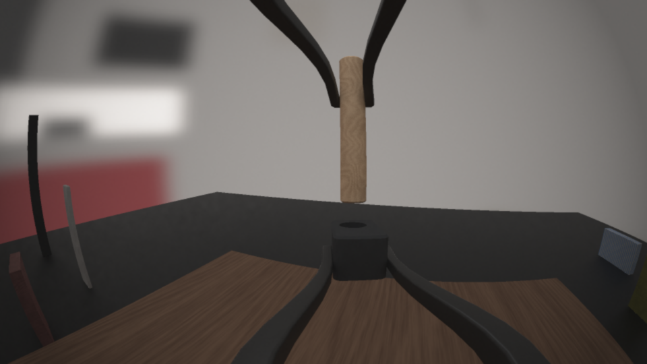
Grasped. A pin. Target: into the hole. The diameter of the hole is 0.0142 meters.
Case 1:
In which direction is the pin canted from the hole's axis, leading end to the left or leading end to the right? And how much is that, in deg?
0 degrees
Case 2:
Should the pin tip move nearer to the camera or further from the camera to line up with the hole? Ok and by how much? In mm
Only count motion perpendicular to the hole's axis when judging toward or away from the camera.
Unclear from this view: probably between 7.0 mm nearer and 4.0 mm further. A closer look or another angle would help.
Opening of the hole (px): (353, 224)
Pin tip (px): (353, 202)
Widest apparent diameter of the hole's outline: 27 px
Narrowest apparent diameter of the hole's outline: 6 px
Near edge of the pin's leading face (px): (353, 203)
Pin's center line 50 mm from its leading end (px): (352, 108)
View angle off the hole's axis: 78 degrees
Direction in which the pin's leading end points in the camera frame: [0.00, 1.00, 0.03]
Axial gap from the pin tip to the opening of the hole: 11.3 mm
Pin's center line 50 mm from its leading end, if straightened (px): (352, 108)
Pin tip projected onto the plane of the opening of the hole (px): (352, 223)
